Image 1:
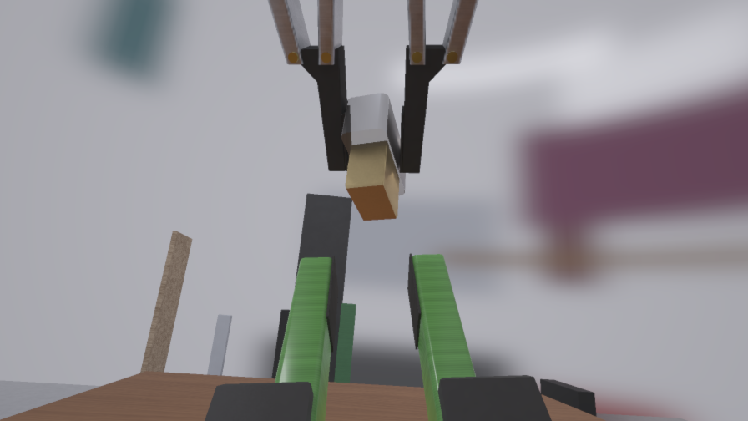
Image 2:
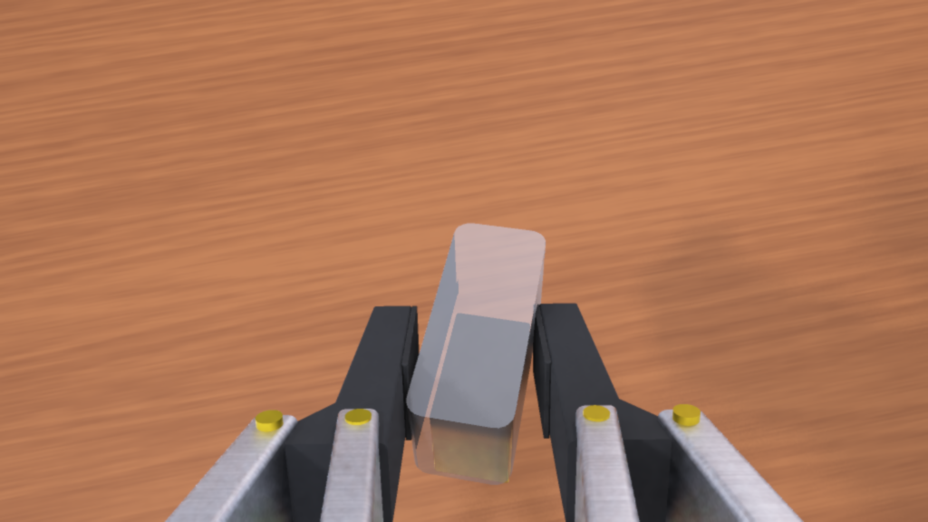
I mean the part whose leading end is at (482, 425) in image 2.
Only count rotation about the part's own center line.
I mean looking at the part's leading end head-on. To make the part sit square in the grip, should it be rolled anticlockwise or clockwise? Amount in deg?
Clockwise, 12 degrees
